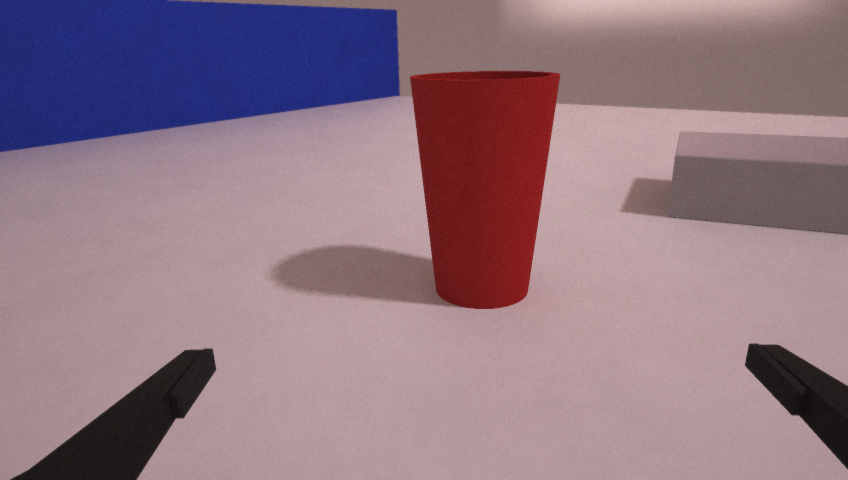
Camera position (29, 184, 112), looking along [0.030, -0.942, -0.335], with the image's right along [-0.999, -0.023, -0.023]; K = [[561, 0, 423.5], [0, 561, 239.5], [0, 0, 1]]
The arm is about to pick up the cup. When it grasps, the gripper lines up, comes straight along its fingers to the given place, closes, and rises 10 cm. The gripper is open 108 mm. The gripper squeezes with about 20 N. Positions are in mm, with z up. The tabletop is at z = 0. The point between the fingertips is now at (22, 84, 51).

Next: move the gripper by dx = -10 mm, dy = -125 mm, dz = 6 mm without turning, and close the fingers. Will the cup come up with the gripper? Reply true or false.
false

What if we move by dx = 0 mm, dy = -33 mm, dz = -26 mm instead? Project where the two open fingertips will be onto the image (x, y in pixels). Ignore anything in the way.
(273, 376) and (666, 374)

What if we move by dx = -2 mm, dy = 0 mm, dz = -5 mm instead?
(227, 380) and (749, 377)
